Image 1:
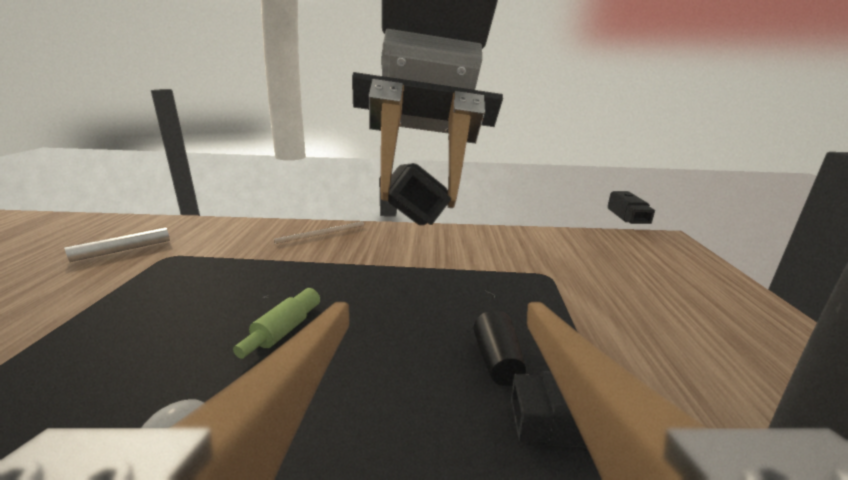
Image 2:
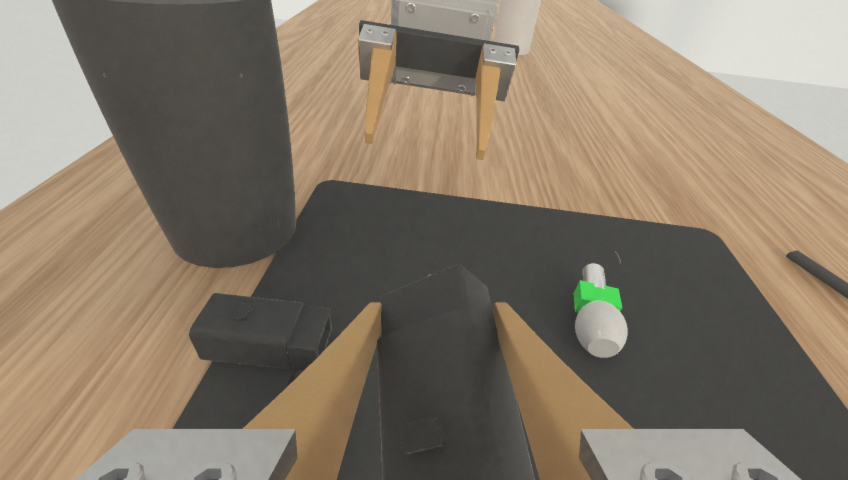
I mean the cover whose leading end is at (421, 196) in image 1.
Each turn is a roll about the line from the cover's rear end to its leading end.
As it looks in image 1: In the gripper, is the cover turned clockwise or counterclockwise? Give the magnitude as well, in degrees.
31° clockwise
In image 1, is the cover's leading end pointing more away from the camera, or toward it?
toward
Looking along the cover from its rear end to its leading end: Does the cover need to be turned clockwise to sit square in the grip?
yes
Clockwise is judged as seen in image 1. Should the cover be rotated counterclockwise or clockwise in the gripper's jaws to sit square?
counterclockwise
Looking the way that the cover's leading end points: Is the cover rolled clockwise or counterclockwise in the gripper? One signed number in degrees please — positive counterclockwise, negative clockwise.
31
